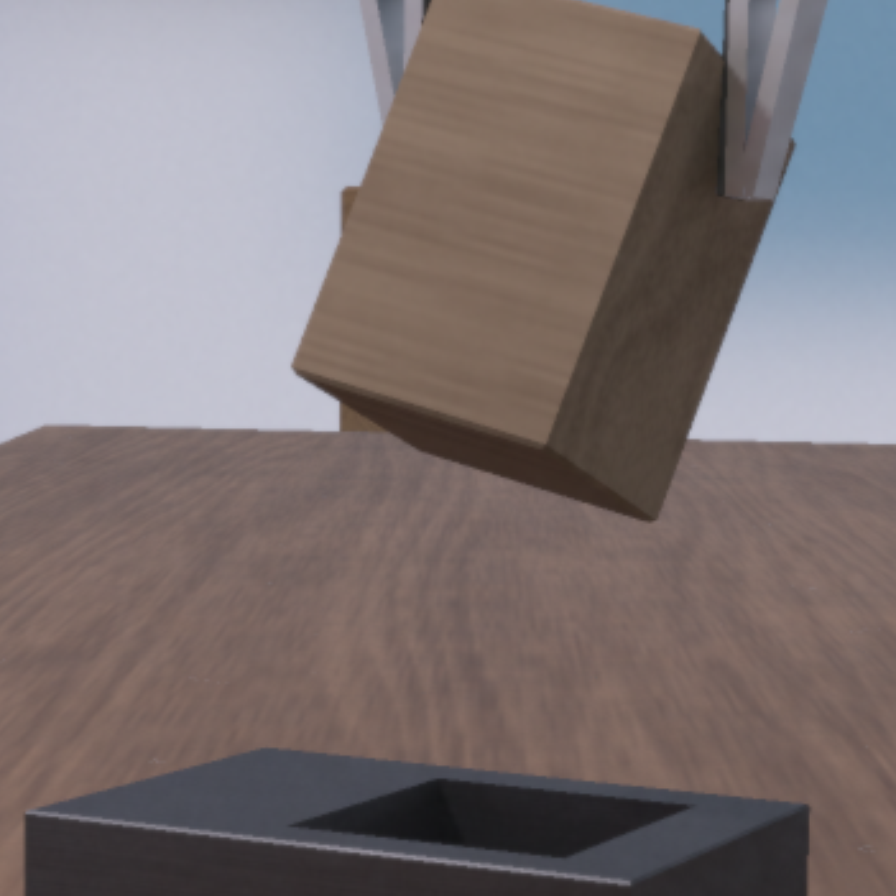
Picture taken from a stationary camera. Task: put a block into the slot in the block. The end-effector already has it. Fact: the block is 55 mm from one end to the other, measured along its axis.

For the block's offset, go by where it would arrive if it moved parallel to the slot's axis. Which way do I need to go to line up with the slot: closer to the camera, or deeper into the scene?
Closer to the camera.

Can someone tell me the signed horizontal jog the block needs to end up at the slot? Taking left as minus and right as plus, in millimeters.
+3.3 mm

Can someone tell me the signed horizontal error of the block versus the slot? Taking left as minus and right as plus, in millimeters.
-3.3 mm

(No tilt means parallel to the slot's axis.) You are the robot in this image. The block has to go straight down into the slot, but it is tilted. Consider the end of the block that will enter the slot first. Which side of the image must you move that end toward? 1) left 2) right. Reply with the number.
2

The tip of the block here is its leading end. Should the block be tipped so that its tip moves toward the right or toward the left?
Its tip should move toward the right.

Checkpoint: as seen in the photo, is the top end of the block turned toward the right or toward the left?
right

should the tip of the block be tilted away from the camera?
yes
